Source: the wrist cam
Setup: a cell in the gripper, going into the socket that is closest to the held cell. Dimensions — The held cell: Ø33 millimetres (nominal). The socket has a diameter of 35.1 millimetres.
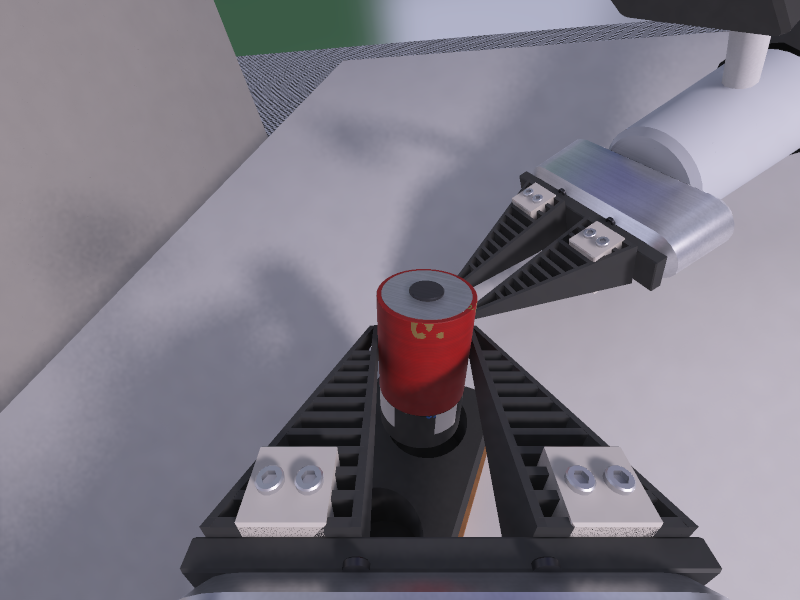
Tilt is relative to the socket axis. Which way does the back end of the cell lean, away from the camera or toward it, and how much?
Away from the camera, 6.8 degrees.
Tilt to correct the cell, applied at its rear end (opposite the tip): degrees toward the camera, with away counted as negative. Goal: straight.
6.8°
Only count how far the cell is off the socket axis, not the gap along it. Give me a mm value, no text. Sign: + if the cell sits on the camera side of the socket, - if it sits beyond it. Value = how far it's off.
1
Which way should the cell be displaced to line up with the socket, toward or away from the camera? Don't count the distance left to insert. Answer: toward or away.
away
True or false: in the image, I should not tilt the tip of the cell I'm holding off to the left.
True
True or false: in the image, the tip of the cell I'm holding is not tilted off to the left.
False
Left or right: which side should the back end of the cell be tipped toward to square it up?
Left
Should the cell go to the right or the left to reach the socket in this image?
The right
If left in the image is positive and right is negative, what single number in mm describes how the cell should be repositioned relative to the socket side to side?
-3 mm
